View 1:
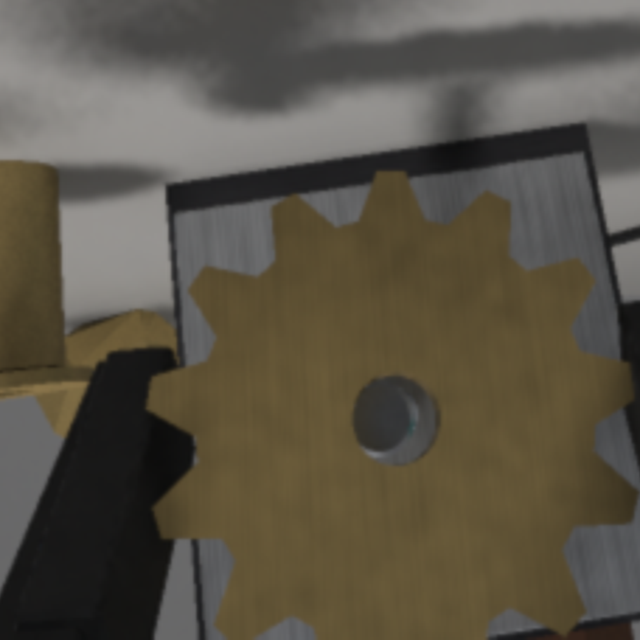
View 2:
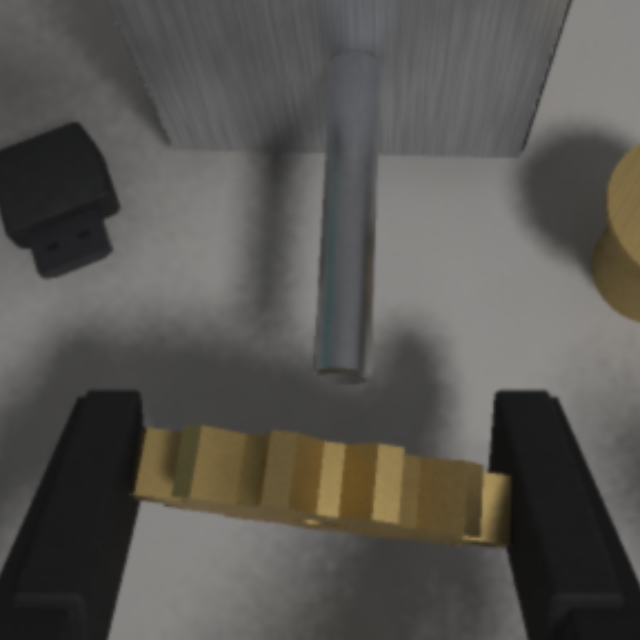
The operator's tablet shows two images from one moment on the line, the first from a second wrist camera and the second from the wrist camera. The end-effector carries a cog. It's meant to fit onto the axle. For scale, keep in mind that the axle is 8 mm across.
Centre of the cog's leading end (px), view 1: [393, 419]
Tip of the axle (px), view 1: [379, 418]
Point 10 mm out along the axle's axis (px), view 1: [375, 420]
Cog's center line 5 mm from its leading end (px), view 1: [395, 418]
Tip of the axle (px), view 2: [342, 379]
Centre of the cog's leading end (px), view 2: [324, 459]
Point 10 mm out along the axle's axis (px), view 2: [338, 457]
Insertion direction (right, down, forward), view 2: [0.06, -0.88, 0.47]
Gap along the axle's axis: 10.5 mm
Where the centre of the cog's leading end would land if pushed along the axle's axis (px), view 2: [328, 378]
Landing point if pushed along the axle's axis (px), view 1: [396, 418]
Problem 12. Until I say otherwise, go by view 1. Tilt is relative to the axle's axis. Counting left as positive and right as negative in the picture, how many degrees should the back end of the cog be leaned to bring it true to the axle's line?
3°
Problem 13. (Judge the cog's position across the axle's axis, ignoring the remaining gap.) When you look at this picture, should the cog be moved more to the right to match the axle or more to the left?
left
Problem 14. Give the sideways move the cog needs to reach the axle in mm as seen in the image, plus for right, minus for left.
-1.9 mm
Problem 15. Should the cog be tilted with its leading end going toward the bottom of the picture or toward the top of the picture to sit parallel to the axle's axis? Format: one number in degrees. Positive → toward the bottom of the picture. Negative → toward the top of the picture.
-2
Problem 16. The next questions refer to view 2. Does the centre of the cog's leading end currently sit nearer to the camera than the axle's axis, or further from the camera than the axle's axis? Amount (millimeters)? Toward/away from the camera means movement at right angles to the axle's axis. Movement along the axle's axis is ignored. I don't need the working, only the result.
Nearer, 0.2 mm
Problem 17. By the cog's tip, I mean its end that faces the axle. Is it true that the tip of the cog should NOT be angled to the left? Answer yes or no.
no
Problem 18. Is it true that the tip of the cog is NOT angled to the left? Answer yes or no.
yes
